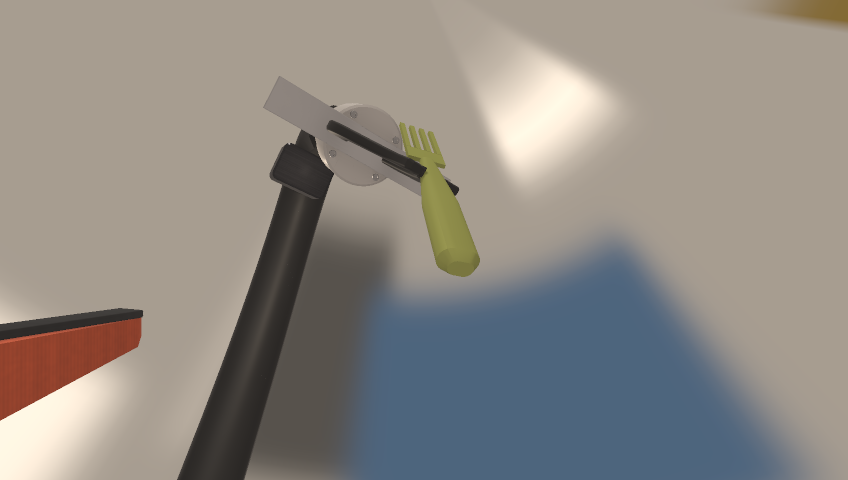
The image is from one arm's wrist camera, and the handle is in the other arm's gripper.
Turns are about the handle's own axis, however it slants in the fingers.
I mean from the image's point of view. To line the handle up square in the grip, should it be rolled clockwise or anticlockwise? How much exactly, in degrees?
clockwise, 16°
